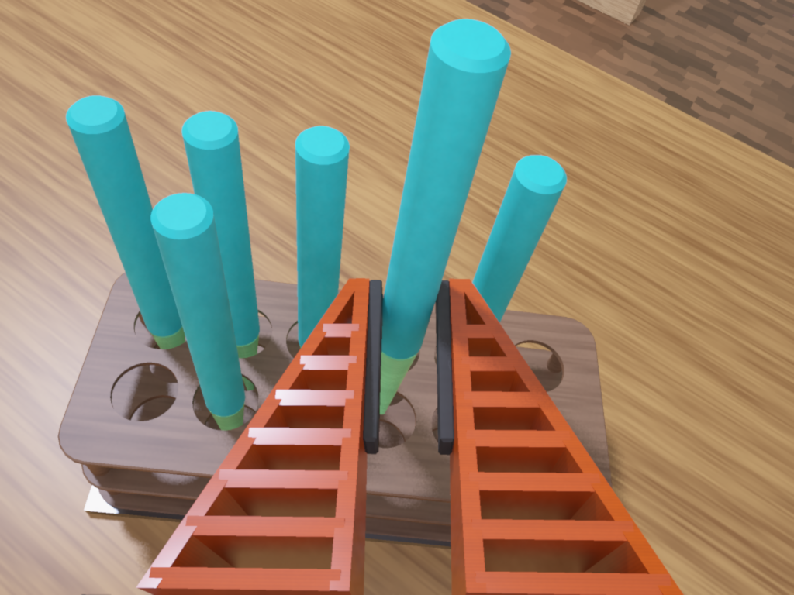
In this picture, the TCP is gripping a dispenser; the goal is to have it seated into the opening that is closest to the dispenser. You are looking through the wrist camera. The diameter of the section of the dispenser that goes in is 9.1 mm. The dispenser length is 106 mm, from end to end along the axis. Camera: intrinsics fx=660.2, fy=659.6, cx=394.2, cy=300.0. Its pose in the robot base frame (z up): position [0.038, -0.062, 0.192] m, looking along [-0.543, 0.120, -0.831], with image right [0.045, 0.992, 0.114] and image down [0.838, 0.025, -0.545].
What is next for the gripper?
It's lined up and straight, so guide it straight in.
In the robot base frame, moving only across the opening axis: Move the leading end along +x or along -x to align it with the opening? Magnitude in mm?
1.3 mm +x
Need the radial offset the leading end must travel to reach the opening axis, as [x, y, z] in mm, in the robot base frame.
[1.3, 0.8, 0.0]
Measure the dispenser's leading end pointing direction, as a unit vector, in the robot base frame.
[0.00, 0.00, -1.00]
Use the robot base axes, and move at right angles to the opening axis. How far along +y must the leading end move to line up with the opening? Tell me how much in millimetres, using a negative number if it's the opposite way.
0.8
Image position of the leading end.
(381, 411)
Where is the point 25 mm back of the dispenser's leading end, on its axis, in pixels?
(393, 364)
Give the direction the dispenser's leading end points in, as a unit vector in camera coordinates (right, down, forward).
[-0.12, 0.55, 0.83]
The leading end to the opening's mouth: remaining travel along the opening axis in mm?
1.0 mm
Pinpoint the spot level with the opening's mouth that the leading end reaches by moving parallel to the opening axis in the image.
(381, 412)
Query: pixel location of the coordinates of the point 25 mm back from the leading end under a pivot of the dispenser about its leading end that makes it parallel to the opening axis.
(393, 364)
